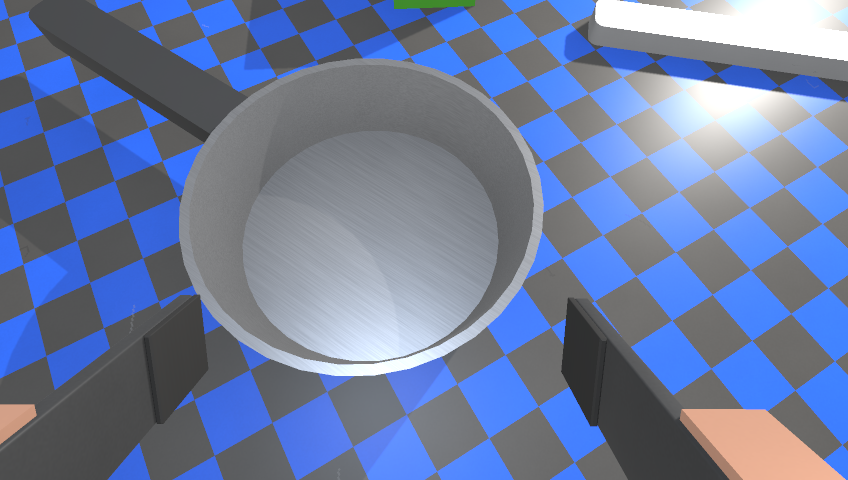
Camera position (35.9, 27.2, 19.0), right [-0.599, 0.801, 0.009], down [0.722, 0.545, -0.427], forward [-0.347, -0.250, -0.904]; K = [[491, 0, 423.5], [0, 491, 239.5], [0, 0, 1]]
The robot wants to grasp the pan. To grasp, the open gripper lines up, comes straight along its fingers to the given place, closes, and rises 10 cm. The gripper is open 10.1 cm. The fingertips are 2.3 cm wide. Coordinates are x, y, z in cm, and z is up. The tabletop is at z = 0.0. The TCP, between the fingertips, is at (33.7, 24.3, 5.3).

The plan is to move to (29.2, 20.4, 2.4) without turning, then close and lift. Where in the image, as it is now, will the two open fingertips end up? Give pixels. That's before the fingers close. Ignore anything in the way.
(253, 200) and (513, 203)

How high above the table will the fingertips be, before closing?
2.4 cm

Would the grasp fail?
Yes

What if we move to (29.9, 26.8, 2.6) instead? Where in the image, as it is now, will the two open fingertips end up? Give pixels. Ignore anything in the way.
(368, 308) and (659, 311)

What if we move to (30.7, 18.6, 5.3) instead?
(153, 158) and (457, 161)

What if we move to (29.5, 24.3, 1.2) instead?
(328, 275) and (589, 277)

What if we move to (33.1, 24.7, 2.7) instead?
(257, 347) and (561, 349)
